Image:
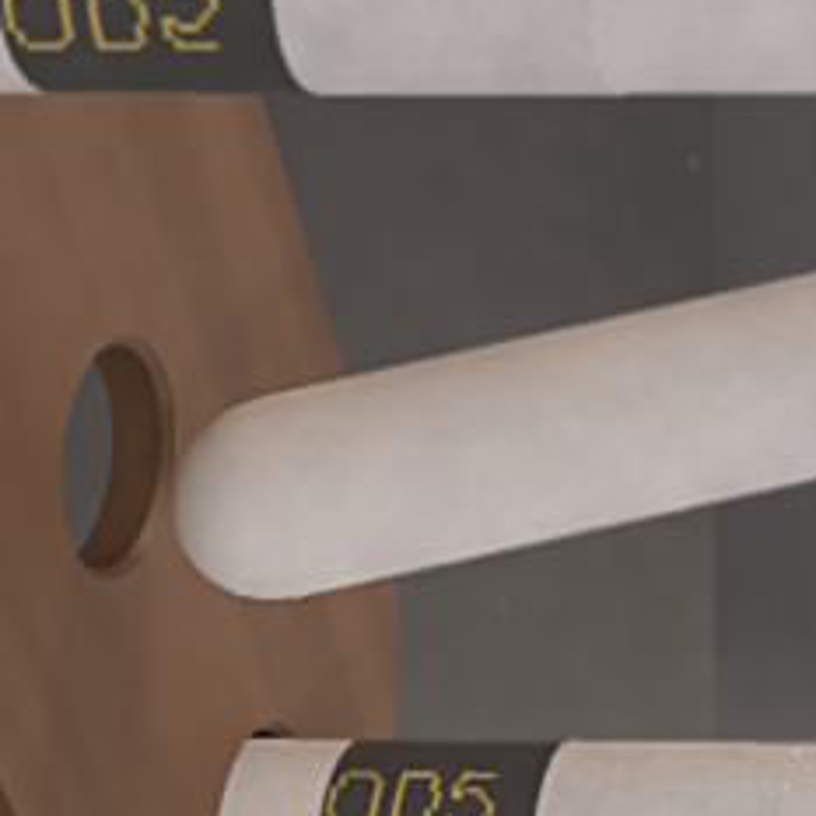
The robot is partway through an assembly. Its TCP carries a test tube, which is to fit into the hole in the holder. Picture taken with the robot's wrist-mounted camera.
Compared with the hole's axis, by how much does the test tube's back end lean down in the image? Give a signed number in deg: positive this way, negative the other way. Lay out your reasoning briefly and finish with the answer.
Tip at (181, 519)
20 mm back along its center line: (653, 412)
If it were straight, that would be at (652, 522)
The difference has a component of 110.5 px up in the image
At about 24.11 px/mm, that's 110.5 / 24.11 = 4.6 mm
Its back end leans asin(4.6 / 20) = 13° that way, so its tip points down in the image
Final answer: -13

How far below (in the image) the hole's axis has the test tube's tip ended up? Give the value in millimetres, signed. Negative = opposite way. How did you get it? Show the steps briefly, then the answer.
Tip at (181, 519), hole at (120, 456)
Gap along the axis ≈ 2.8 mm
Pushed straight in, it lands at (116, 518)
Its miss has a component of 62.4 px down in the image
Scale that way ≈ 24.21 px/mm
Offset = 62.4 / 24.21 = 2.6 mm
Final answer: 2.6

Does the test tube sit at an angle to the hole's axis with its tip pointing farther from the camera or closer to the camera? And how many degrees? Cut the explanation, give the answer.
closer, 4°
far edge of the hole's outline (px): (170, 457)
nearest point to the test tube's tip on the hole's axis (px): (186, 456)
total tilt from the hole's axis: 14°
